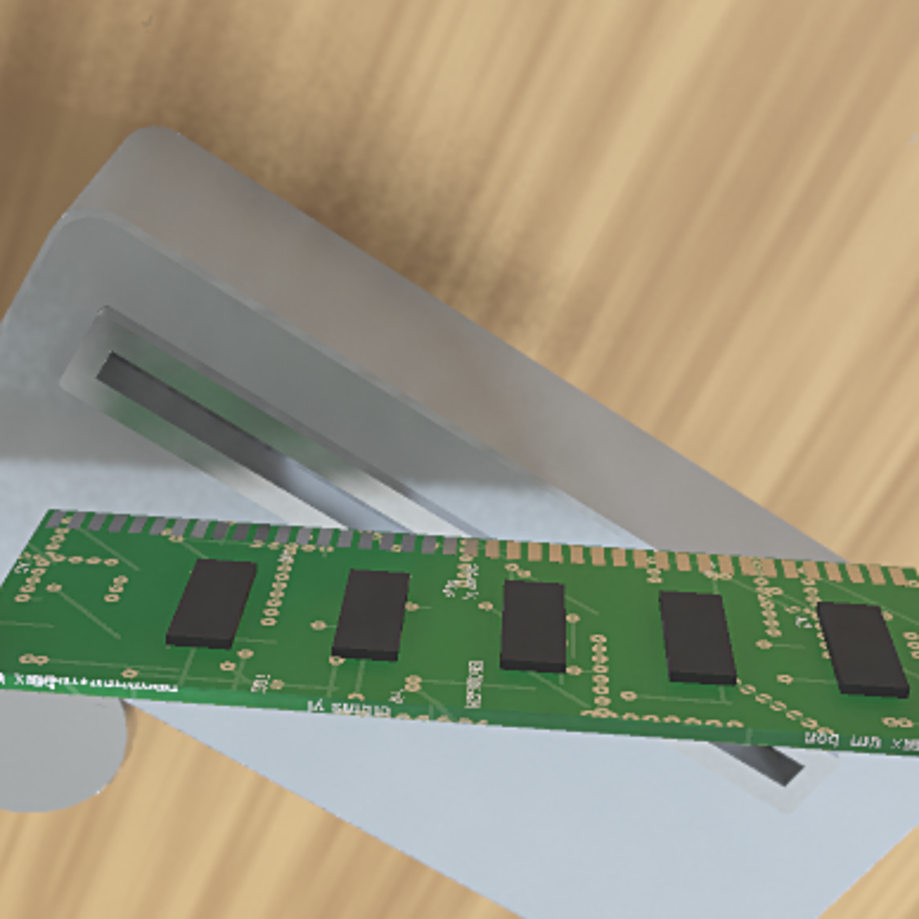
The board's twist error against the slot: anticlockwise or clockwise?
The twist error is anticlockwise.

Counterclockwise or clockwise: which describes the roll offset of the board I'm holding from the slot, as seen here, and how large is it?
Counterclockwise, 30.7°.

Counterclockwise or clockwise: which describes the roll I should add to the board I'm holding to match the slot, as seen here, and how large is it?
Clockwise, 30.7°.

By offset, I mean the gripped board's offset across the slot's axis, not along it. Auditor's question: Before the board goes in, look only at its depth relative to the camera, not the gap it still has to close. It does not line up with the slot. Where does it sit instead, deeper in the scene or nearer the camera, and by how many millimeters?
Nearer the camera, 8.3 mm

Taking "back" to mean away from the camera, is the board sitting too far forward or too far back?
too far forward

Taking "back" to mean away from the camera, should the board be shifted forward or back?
back

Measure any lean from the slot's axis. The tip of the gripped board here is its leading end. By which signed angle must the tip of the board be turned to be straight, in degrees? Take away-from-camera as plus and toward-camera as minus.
-1.7°
